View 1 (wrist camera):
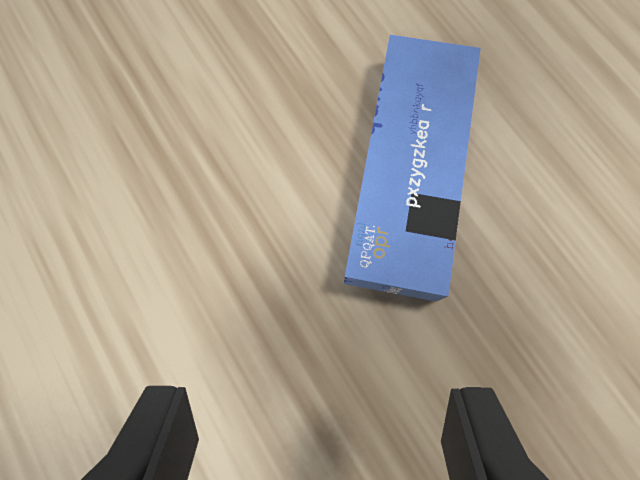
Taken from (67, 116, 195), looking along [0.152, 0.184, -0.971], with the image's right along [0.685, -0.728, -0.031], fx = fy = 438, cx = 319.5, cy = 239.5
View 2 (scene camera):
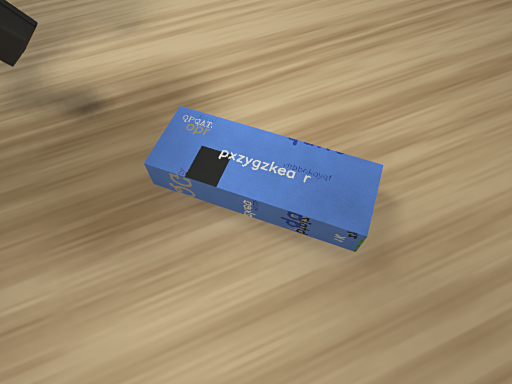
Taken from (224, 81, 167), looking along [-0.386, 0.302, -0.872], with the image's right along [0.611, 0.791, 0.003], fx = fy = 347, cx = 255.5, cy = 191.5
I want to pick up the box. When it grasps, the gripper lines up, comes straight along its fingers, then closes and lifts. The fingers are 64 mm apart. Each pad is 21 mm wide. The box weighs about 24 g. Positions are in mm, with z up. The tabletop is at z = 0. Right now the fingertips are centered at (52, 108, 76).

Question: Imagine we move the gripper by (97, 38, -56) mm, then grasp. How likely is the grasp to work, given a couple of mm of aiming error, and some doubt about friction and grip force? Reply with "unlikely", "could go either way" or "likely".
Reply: could go either way

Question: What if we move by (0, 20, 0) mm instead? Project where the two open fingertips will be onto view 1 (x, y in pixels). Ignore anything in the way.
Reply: (143, 358) and (386, 359)
